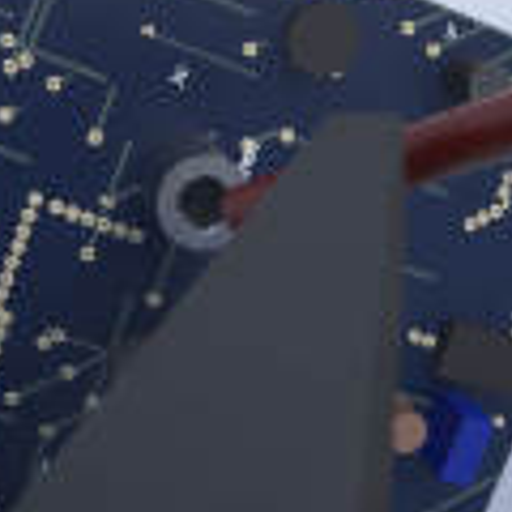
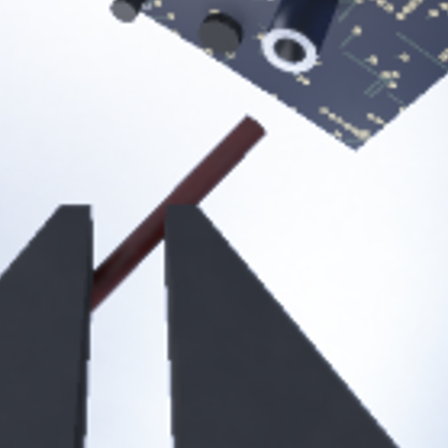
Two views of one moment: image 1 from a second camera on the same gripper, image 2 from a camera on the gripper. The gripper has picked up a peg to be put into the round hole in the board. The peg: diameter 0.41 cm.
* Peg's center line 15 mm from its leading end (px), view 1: [367, 171]
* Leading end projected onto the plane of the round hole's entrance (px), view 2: [283, 61]

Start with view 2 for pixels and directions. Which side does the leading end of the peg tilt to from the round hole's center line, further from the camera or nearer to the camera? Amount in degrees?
Nearer, 27 degrees

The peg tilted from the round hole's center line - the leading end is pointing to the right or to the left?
Right

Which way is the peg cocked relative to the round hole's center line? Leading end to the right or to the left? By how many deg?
Right, 21 degrees

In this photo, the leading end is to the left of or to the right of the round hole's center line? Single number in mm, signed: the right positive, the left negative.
0
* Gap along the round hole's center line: 14 mm
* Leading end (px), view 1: [243, 211]
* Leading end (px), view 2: [256, 124]
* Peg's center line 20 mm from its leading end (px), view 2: [159, 223]
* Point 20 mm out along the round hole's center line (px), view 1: [255, 265]
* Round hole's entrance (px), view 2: [289, 51]
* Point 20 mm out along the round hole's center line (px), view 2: [248, 146]
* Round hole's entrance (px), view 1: [205, 203]
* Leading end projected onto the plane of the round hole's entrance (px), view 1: [210, 174]

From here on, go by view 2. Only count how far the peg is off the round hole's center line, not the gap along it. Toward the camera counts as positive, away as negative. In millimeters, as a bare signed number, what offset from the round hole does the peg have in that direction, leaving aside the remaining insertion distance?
-3

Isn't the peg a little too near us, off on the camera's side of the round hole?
No
